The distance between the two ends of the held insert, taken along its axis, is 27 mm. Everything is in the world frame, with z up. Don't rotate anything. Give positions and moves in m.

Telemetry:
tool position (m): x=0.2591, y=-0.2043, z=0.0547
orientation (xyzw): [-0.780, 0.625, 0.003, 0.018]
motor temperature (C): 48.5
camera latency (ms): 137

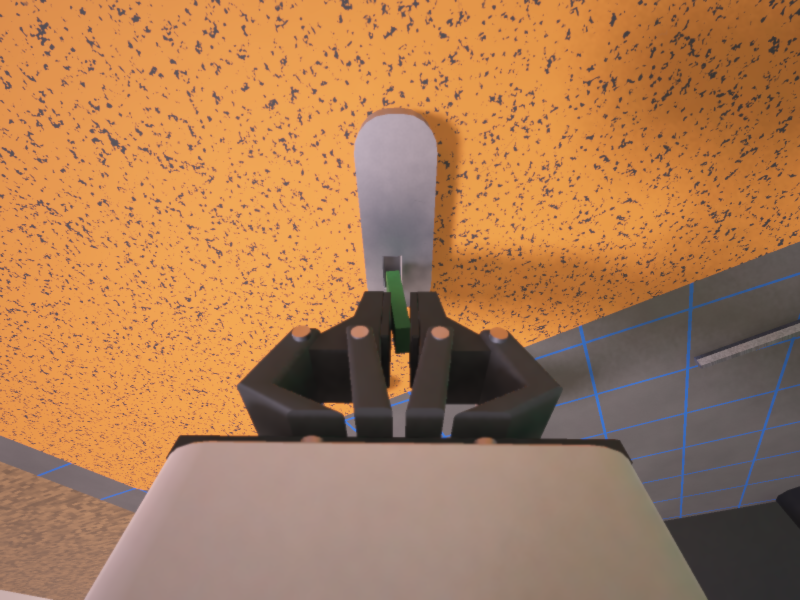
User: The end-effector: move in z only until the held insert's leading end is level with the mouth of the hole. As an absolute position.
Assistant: x=0.2591, y=-0.2043, z=0.0478
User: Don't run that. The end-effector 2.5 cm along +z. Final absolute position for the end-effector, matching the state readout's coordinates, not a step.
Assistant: x=0.2591, y=-0.2043, z=0.0797
